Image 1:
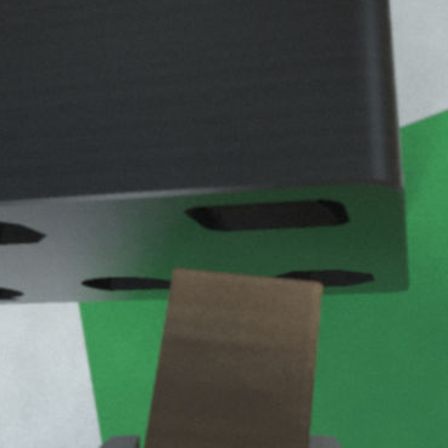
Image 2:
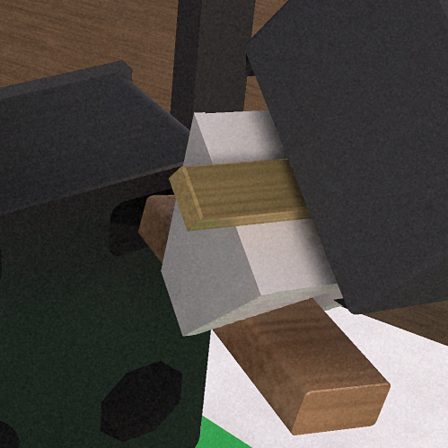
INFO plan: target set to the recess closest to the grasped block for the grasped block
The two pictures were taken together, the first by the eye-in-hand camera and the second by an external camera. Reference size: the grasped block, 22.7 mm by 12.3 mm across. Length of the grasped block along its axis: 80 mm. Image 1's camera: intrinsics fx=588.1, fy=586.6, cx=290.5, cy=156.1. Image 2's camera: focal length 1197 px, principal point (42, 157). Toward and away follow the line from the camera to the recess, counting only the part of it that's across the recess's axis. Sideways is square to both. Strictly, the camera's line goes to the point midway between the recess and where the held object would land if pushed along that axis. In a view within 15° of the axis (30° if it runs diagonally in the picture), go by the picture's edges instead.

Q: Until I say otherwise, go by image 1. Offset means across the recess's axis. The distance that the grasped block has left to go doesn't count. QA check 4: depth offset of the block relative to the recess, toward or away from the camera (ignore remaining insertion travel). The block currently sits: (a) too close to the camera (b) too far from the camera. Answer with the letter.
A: a

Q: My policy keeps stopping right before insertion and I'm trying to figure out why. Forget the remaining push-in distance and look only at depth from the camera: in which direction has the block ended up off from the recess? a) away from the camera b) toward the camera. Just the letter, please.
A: b

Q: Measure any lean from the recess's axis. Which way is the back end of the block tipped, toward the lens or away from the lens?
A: Away from the lens

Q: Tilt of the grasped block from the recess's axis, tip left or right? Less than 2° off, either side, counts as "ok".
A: Right

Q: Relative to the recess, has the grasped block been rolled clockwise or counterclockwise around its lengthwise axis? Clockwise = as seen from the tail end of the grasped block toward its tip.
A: Clockwise
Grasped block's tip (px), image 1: (249, 280)
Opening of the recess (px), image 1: (269, 217)
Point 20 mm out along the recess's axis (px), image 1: (267, 330)
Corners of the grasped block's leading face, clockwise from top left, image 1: (171, 266), (323, 282), (319, 292), (185, 278)
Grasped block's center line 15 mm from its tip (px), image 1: (237, 380)
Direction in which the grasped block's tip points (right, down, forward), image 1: [0.10, -0.94, 0.34]
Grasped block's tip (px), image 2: (179, 213)
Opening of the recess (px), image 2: (153, 219)
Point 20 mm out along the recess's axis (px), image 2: (192, 257)
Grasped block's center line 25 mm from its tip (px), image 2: (222, 266)
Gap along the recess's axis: 13.1 mm
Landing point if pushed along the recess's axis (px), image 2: (154, 189)
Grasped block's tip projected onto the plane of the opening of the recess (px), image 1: (251, 201)

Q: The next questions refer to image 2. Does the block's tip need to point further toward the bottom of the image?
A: Yes

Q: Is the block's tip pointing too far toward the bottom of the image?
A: No
